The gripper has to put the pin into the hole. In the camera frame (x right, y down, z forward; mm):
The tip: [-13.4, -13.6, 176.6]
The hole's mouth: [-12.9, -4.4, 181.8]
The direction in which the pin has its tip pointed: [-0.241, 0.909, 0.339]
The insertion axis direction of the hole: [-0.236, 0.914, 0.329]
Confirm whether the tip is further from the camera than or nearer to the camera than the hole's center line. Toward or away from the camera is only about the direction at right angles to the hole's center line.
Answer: Nearer
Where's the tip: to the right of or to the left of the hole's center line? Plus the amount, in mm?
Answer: Left, 3 mm
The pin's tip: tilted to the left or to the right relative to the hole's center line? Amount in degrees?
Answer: Left, 0.3°
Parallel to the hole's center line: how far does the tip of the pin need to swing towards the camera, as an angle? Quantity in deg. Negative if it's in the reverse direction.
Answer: 0.6
